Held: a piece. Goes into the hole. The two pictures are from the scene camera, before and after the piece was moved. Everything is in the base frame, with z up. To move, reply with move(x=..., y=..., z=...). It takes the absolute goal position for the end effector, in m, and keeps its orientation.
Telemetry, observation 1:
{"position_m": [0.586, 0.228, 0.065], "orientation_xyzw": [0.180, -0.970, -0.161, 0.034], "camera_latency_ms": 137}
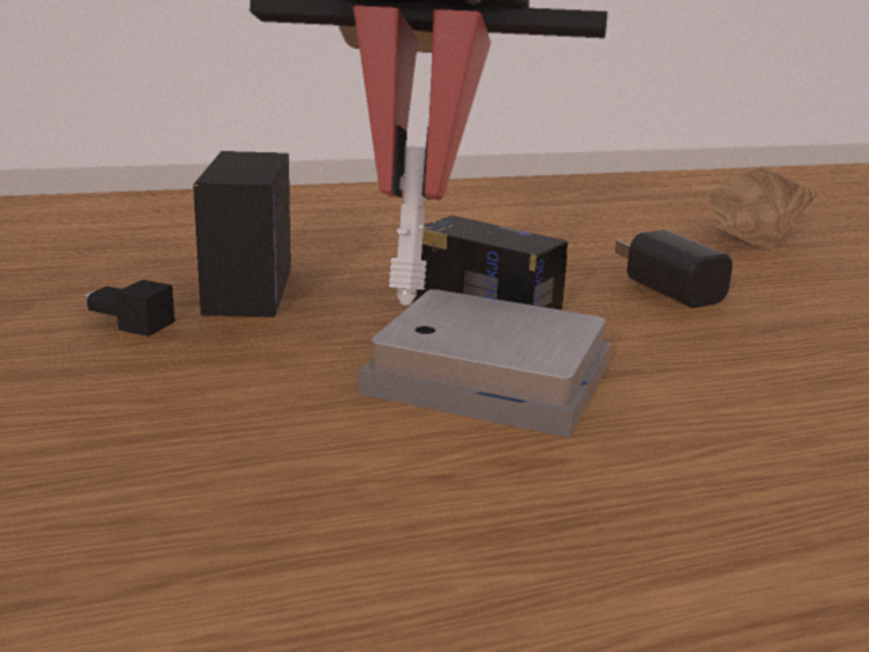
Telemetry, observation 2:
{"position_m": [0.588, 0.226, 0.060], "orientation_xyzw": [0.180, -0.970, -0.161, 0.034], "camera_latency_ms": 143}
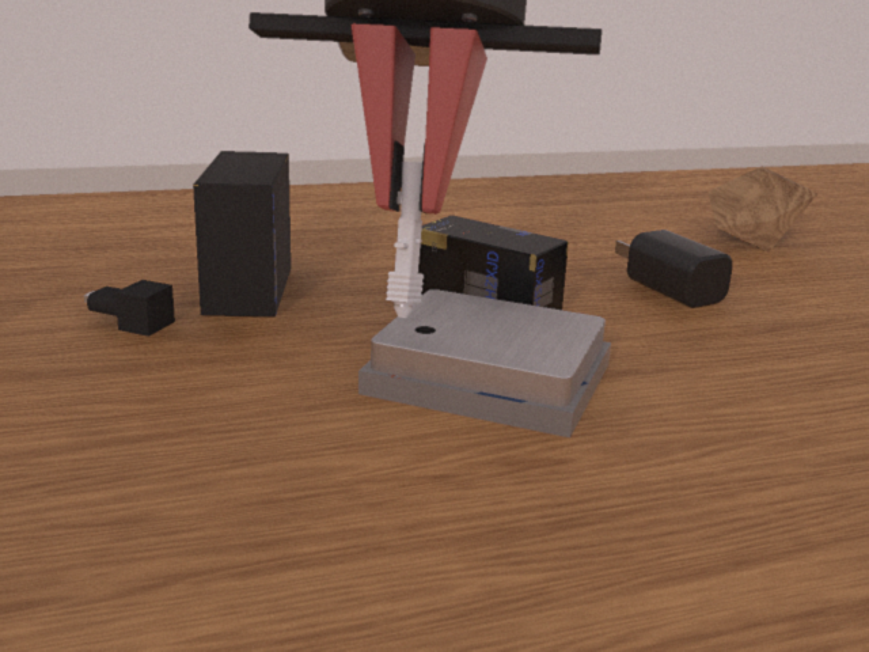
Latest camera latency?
143 ms
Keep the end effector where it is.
move(x=0.588, y=0.226, z=0.060)
